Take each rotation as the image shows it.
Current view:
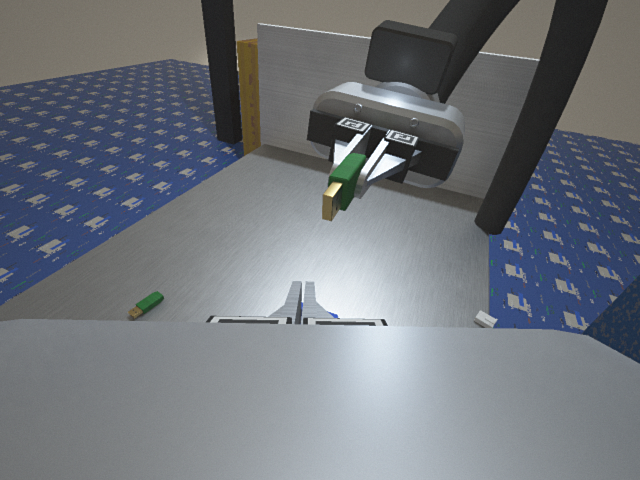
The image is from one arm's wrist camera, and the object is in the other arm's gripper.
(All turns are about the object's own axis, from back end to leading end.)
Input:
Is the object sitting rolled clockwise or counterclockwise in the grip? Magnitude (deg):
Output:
Counterclockwise, 7°
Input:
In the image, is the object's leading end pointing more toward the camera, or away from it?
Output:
Toward
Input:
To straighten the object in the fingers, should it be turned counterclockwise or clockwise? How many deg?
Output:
Clockwise, 7°
